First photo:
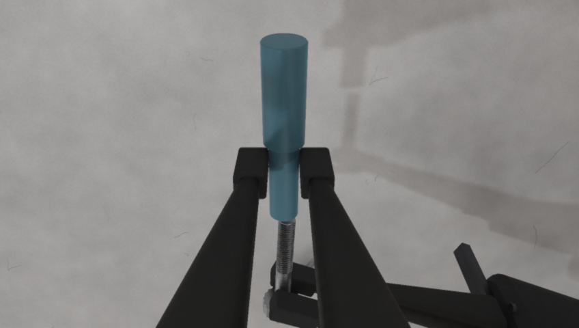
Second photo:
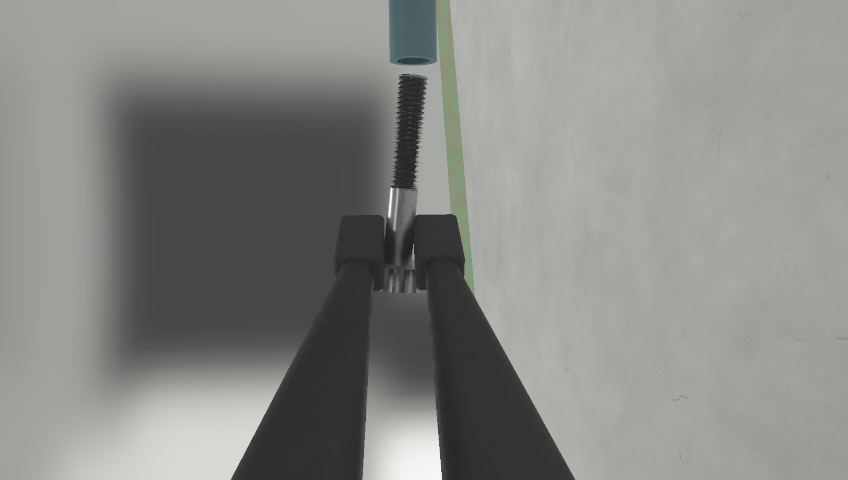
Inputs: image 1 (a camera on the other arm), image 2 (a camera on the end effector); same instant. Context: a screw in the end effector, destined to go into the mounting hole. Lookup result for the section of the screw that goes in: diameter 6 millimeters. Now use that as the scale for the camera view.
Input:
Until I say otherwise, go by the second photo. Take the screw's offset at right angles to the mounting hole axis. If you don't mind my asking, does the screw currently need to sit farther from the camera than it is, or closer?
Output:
farther
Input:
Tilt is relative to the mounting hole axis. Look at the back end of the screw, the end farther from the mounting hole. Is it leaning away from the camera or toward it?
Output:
Away
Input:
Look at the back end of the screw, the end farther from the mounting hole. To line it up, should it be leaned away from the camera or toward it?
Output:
Toward it
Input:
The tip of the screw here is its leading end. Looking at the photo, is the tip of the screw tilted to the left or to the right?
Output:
To the right.
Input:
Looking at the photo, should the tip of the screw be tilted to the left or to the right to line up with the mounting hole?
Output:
To the left.
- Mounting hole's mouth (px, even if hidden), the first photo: (283, 211)
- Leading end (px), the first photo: (287, 219)
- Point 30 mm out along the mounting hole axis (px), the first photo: (283, 273)
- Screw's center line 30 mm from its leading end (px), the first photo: (283, 285)
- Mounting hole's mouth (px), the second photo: (413, 61)
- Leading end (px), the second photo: (413, 76)
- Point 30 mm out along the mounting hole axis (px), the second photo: (414, 212)
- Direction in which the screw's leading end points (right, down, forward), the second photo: [0.09, -0.99, -0.12]
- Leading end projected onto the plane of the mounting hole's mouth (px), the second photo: (413, 59)
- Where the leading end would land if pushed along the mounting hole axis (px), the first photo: (287, 211)
